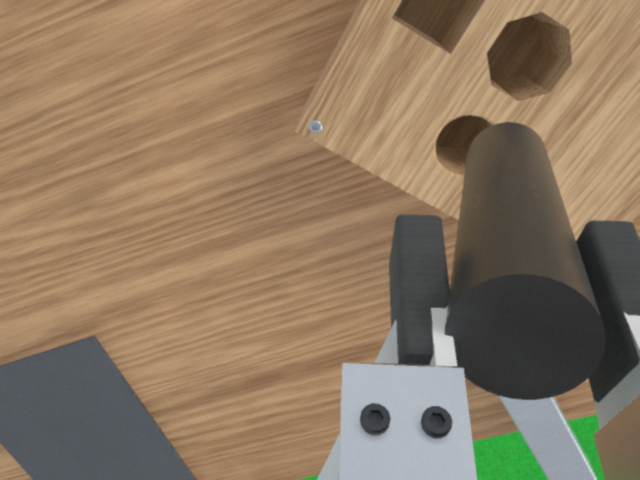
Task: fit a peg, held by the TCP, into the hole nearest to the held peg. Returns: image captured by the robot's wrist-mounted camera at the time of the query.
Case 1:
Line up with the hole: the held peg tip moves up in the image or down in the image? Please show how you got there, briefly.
Tip at [505, 159], hole at [467, 146]
Gap along the axis ≈ 40.8 mm
Pushed straight in, it lands at [476, 122]
Its miss has a component of 23.9 px up in the image
Scale that way ≈ 2.73 px/mm
Offset = 23.9 / 2.73 = 8.8 mm
Answer: down
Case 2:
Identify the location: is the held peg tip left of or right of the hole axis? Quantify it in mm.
2.4 mm right
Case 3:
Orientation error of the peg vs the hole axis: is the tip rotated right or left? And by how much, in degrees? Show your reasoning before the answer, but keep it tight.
Tip at [505, 159]
50 mm back along its center line: [511, 229]
If it were straight, that would be at [566, 238]
The difference has a component of 53.7 px left
At about 4.86 px/mm, that's 53.7 / 4.86 = 11.0 mm
Its back end leans asin(11.0 / 50) = 13° that way, so its tip points right
Answer: 13° right
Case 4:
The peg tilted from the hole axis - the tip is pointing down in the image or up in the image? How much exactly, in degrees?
1° down
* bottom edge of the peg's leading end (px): [499, 195]
